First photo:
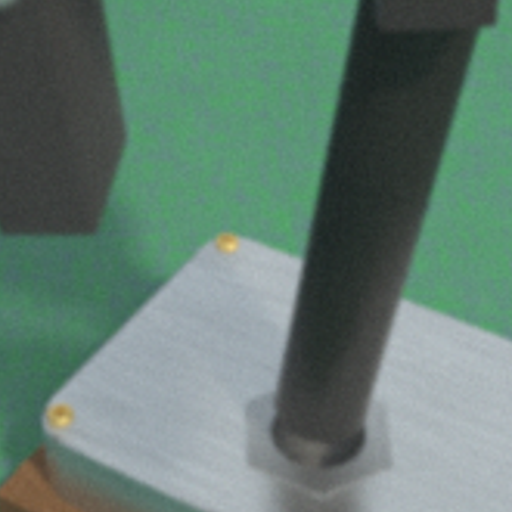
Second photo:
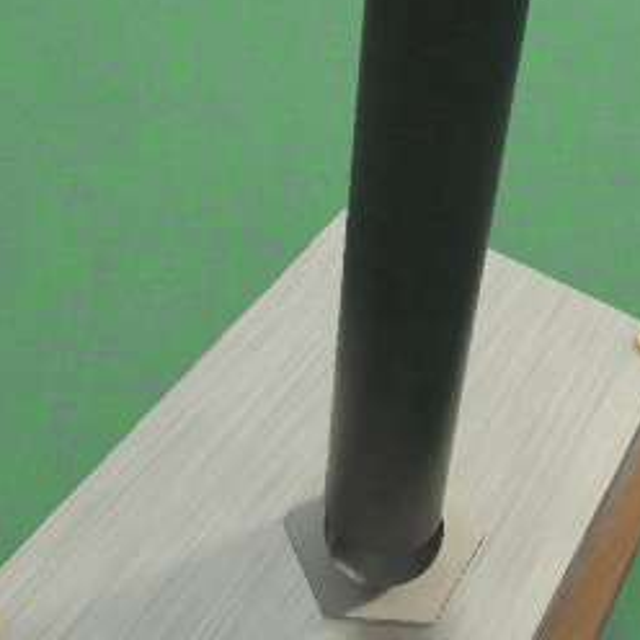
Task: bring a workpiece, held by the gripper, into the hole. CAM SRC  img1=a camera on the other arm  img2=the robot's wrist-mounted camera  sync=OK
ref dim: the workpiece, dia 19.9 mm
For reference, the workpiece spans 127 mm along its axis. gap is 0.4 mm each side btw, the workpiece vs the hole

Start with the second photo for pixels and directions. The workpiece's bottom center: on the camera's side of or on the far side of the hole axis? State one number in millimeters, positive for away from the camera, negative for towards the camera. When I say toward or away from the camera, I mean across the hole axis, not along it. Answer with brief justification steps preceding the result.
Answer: The second photo: bottom at (382, 500), hole at (383, 525)
The first photo: bottom at (320, 405), hole at (318, 431)
Let g be the gap along the axis, d the offset away from the second photo's camera, and s the offset to the right in the second photo
s ≈ -0.2 mm
In the second photo it looks 3.7 mm out along the axis: 0.48 g + 0.88 d = 3.7
In the first photo it looks 5.4 mm out along the axis: 0.68 g + 0.11 d - 0.73 s = 5.4
Solving: g = 7.7 mm, d = 0.0 mm
So: 0.0
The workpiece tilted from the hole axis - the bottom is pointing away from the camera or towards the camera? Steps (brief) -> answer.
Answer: If it were straight, the workpiece would be seen about 30° from end-on
It's seen about 36° from end-on
Its rear end leans 36 - 30 = 6° away from the camera, so its bottom points towards the camera
So: Towards
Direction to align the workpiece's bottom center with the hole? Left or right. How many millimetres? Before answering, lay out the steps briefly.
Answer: Bottom at (382, 500), hole at (383, 525)
Gap along the axis ≈ 7.8 mm
Pushed straight in, it lands at (382, 525)
Its miss has a component of 0.9 px left
Scale that way ≈ 5.79 px/mm
Offset = 0.9 / 5.79 = 0.2 mm
So: Right, 0.2 mm
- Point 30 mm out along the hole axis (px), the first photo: (327, 328)
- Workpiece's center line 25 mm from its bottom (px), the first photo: (340, 324)
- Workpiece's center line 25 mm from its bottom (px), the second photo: (395, 398)
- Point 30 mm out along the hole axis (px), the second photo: (384, 421)
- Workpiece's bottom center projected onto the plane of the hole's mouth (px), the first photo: (318, 431)
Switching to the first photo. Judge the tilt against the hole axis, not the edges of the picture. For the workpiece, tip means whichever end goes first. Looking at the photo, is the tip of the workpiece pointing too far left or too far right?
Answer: It's pointing too far left.
